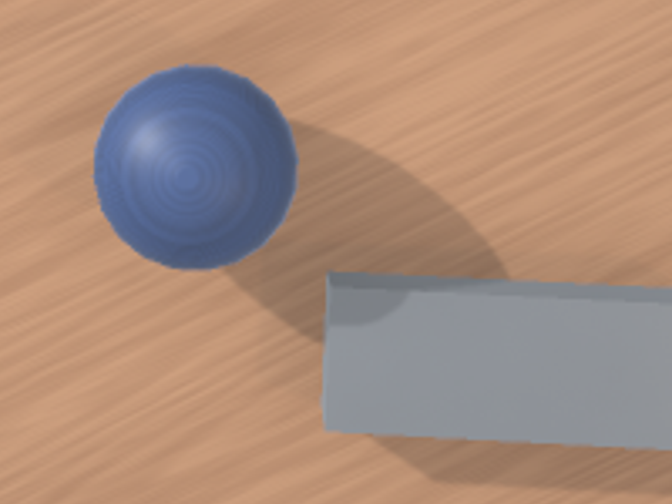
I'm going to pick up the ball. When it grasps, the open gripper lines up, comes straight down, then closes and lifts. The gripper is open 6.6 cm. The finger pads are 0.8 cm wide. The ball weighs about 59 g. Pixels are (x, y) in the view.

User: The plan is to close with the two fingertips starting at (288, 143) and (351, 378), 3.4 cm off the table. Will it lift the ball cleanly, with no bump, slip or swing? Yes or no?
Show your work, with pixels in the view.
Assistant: Way in: a finger hits the ball at (273, 145).
Answer: No
